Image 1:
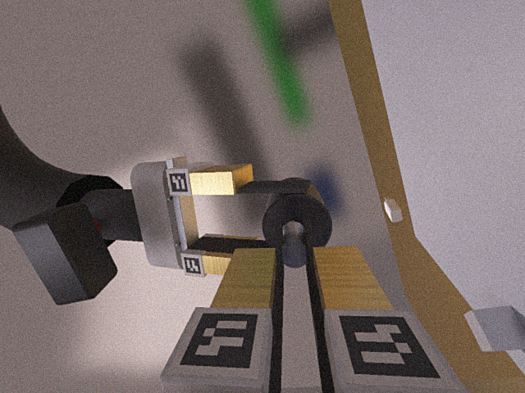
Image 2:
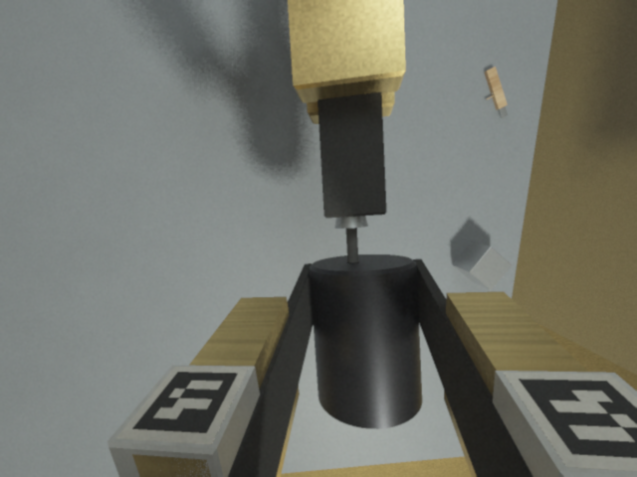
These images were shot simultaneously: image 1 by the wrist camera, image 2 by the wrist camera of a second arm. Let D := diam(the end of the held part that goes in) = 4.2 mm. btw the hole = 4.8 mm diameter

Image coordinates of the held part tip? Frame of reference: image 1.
[292, 223]
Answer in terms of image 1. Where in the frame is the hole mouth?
[292, 223]
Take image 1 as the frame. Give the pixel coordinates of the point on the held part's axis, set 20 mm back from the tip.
[293, 238]
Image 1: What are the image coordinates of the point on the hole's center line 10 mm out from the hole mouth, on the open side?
[293, 230]
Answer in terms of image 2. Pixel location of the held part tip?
[353, 262]
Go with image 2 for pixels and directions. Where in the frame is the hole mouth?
[353, 262]
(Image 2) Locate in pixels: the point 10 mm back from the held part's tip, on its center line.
[351, 236]
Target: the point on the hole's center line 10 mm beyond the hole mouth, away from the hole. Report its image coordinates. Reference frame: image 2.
[351, 236]
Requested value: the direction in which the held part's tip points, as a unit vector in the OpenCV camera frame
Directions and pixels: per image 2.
[0.06, 1.00, 0.08]
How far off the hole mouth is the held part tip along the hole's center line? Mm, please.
0.2 mm
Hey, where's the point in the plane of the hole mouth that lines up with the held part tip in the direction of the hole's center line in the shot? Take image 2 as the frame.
[353, 262]
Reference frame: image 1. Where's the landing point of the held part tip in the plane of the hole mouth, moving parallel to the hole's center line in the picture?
[292, 223]
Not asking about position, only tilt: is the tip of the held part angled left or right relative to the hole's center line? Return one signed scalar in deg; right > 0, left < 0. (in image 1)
0
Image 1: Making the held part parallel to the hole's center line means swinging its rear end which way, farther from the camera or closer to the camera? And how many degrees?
0 degrees
